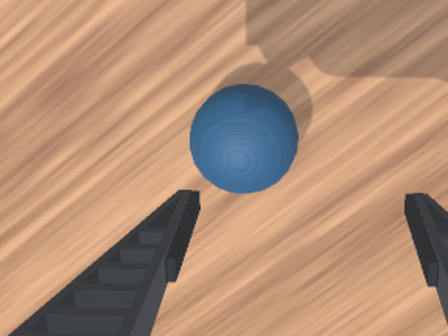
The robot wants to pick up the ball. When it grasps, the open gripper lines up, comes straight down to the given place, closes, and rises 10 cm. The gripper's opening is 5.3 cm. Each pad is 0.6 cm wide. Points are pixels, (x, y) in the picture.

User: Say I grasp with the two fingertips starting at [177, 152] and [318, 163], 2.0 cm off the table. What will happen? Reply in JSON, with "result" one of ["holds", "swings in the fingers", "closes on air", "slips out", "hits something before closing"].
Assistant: {"result": "holds"}
